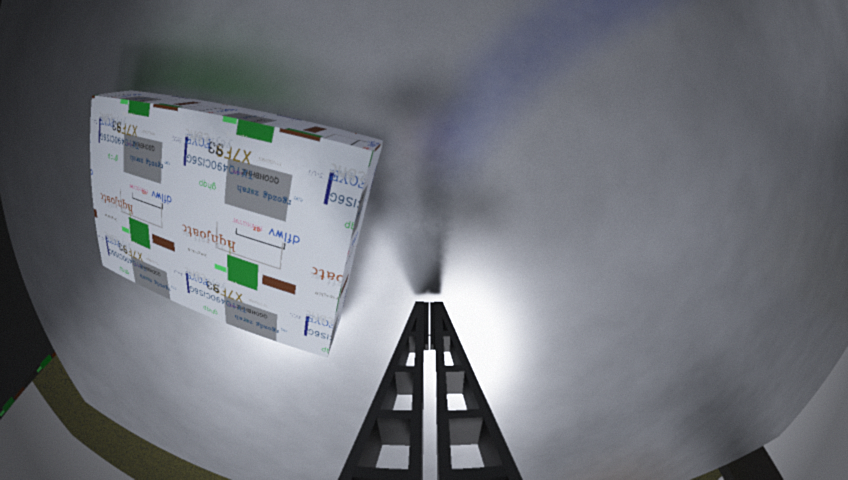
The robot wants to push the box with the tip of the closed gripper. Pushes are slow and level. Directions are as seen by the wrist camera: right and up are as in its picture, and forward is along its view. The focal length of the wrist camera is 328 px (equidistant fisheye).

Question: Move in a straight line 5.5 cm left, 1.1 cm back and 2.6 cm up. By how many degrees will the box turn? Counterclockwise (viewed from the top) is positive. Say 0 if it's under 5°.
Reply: 0
